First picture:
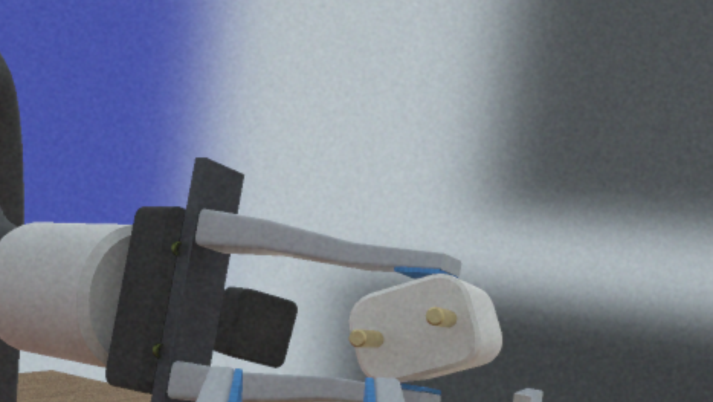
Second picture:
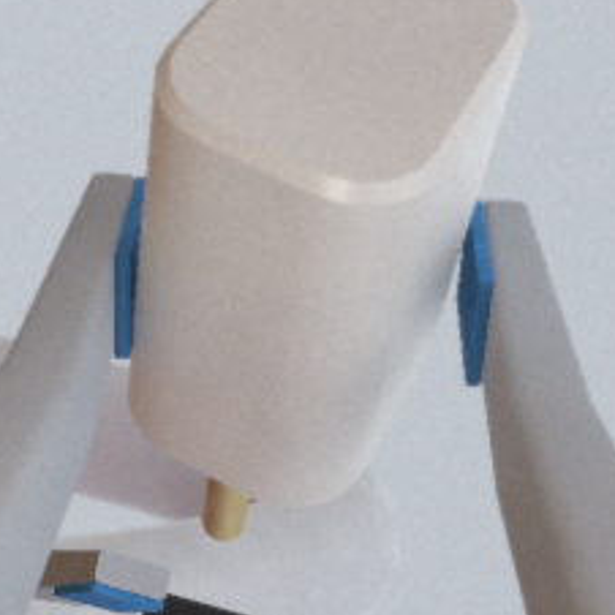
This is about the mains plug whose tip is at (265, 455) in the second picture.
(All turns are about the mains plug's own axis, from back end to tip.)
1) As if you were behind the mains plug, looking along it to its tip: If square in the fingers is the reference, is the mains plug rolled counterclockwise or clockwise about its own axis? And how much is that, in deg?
Clockwise, 24°

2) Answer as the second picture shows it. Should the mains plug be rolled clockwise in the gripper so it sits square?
No

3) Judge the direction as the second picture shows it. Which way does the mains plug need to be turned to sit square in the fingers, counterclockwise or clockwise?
Counterclockwise
